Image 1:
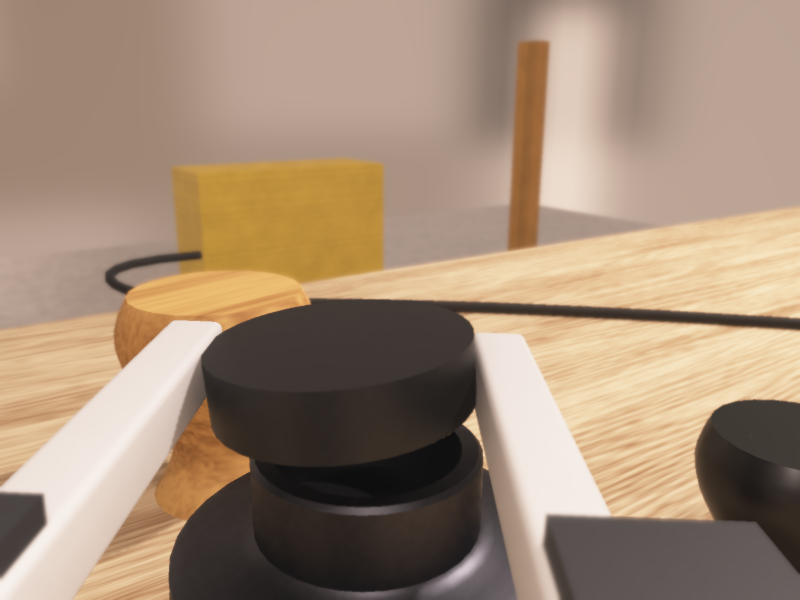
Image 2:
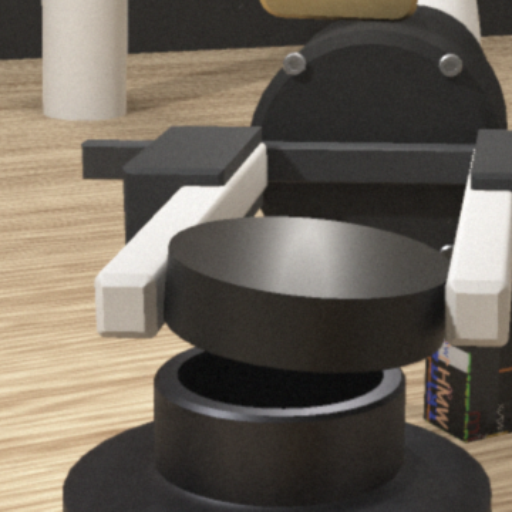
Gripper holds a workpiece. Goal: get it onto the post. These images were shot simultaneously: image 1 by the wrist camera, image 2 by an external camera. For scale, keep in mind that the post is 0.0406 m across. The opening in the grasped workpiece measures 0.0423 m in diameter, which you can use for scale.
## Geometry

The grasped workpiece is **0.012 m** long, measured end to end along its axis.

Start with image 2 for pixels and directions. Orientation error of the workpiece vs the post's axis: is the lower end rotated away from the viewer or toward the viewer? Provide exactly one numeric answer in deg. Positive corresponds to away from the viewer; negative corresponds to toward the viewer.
+0.6
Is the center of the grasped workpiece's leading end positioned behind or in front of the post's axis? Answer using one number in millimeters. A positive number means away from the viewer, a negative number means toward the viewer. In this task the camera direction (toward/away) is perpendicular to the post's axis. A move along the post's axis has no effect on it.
-0.4
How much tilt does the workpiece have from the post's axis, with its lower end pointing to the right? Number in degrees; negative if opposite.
-4.2
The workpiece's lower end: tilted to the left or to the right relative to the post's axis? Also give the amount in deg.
4.2° left
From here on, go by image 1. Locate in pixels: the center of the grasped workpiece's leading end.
(345, 401)
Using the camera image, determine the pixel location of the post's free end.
(367, 445)
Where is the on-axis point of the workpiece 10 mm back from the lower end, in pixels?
(340, 346)
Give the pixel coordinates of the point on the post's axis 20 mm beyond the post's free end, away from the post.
(366, 337)
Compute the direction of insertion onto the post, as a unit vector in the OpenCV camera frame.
[-0.01, 0.96, 0.28]
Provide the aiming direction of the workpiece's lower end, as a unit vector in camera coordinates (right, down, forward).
[0.07, 0.96, 0.28]
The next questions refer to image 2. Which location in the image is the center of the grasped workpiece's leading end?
(304, 324)
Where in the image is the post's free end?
(281, 372)
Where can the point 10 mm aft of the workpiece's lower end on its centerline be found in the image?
(310, 264)
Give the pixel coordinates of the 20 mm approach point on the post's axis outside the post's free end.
(282, 253)
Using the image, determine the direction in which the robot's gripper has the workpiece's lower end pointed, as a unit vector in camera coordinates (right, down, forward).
[-0.11, 0.97, 0.22]
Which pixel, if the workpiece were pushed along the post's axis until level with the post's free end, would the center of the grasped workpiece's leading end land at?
(303, 373)
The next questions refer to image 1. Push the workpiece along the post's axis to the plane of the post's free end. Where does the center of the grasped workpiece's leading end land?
(346, 445)
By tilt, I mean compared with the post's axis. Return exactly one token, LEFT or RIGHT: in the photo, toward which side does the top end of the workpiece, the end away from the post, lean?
LEFT
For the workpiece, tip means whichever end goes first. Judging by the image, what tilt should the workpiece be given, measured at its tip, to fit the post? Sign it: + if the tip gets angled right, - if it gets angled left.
-4.2°
